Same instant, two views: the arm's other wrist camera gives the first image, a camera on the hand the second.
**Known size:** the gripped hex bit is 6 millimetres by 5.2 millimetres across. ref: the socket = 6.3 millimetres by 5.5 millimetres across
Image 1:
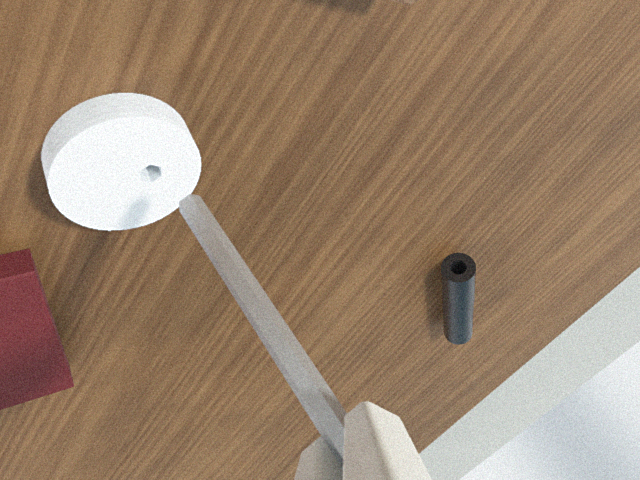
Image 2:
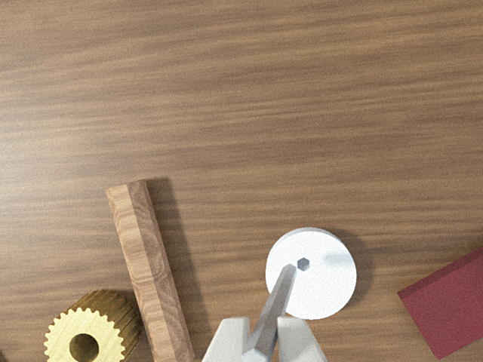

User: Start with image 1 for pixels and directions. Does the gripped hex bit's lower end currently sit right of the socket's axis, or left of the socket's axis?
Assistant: Right

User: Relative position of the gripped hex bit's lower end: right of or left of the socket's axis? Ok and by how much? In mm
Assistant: Right, 5.7 mm

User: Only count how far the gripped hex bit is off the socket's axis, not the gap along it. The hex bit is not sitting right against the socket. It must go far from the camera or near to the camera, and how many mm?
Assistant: Far from the camera, by 2.9 mm.

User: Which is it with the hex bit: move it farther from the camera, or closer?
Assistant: Move it farther from the camera, 2.9 mm.

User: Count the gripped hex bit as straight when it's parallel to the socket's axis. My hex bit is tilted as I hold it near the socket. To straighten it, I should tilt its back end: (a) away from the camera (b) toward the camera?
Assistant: a
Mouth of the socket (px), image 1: (151, 173)
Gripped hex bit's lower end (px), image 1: (188, 202)
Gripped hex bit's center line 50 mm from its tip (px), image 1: (294, 364)
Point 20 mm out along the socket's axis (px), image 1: (173, 229)
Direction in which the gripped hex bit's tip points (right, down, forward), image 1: [-0.52, -0.65, 0.55]
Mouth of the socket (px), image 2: (303, 264)
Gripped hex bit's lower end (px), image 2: (289, 270)
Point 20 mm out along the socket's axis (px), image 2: (306, 278)
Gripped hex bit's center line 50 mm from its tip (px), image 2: (274, 311)
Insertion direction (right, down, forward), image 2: [0.08, -0.08, 0.99]
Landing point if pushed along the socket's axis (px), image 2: (289, 259)
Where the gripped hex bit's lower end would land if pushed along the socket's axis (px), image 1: (169, 157)
